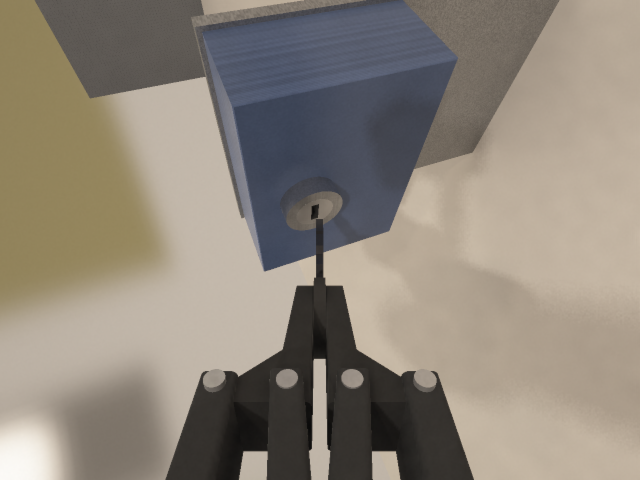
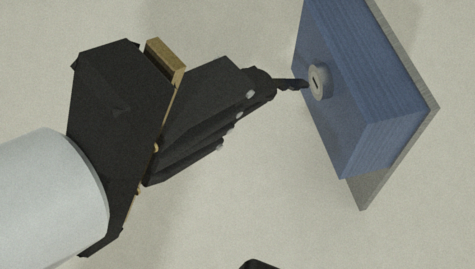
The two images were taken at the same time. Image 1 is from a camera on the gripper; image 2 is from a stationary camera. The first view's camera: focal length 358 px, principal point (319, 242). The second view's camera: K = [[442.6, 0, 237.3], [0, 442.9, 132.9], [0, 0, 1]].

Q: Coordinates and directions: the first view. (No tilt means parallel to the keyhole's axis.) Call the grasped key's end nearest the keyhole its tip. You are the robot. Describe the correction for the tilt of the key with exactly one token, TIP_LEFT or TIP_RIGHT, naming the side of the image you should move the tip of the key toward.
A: TIP_LEFT

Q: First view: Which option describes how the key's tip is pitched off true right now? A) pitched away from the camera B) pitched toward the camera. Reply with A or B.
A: A

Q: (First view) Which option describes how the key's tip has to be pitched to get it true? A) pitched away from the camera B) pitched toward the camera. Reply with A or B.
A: B

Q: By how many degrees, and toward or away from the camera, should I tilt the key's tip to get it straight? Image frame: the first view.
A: 8.2 degrees, toward the camera.
